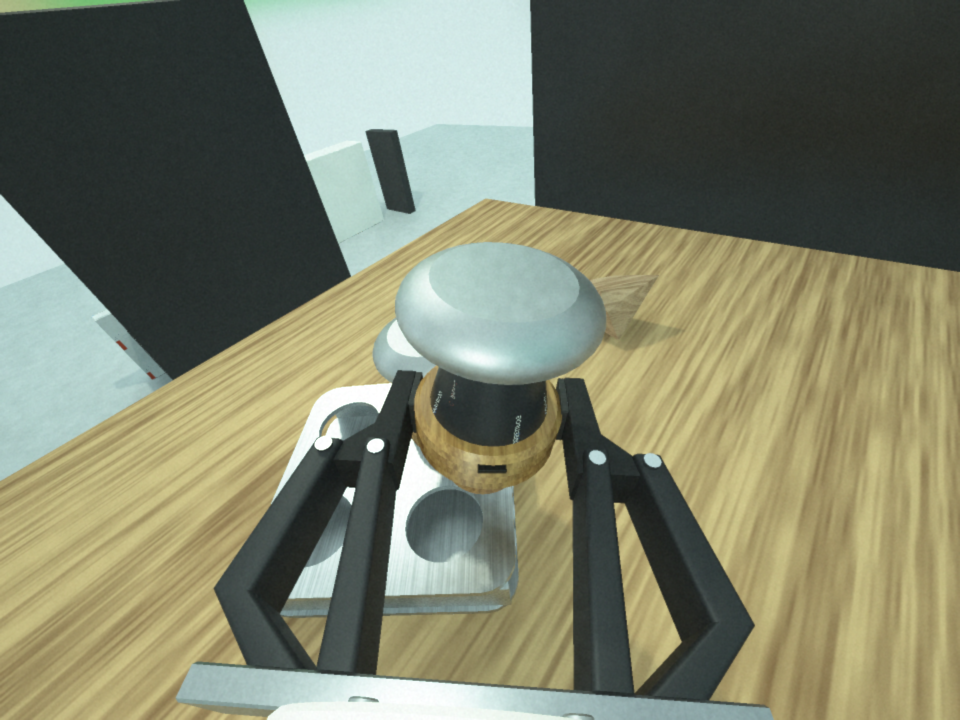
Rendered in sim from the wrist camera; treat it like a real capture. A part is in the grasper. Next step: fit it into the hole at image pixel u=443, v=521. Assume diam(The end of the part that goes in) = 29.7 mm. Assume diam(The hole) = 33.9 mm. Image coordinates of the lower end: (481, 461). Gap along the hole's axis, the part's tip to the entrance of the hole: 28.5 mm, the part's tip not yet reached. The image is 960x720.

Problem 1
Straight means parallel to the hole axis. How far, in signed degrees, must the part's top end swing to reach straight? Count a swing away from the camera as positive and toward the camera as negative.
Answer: +4°
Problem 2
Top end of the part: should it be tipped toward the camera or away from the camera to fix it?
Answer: away
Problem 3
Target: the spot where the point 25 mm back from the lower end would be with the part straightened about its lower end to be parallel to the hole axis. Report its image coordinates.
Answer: (472, 420)
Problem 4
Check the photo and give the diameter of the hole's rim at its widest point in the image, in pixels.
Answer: 82
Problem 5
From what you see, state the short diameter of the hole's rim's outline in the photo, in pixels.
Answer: 72
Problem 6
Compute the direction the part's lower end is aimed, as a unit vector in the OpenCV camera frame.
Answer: [-0.06, 0.72, 0.69]
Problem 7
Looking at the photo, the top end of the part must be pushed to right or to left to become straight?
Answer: left
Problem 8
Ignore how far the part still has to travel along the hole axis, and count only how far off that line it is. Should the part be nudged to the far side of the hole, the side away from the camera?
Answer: No
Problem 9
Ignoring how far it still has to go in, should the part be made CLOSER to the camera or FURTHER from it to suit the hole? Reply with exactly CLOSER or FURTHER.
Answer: CLOSER
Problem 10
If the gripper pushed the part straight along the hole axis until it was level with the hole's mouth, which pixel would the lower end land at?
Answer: (488, 497)
